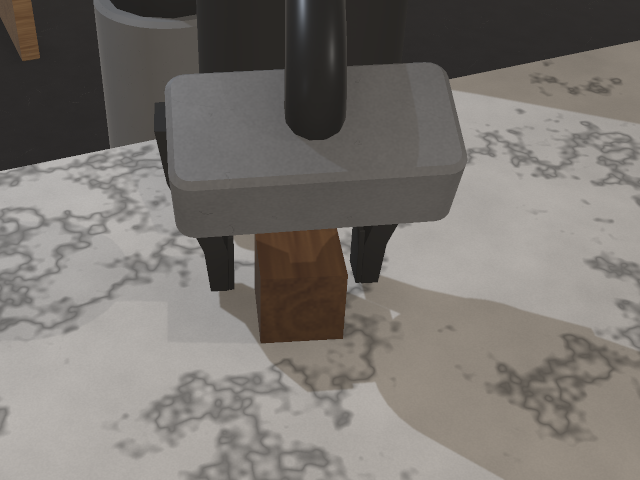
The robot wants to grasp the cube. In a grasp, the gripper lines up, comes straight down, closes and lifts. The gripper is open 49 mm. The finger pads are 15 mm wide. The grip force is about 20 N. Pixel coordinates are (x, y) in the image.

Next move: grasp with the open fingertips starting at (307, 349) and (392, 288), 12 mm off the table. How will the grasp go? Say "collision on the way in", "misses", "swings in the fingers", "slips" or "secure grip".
slips
